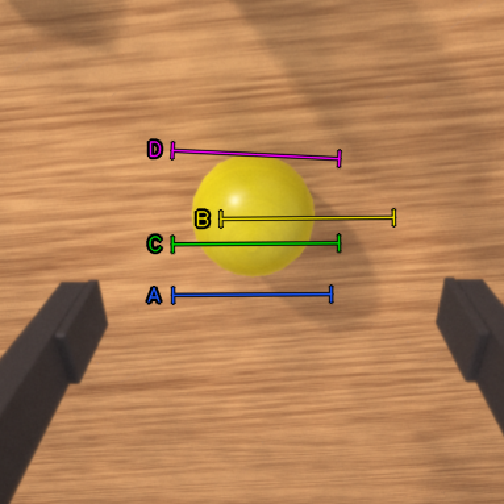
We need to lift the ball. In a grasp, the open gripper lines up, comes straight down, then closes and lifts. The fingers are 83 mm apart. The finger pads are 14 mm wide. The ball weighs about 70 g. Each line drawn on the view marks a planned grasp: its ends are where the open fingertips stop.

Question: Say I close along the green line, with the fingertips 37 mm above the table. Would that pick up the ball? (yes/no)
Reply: yes
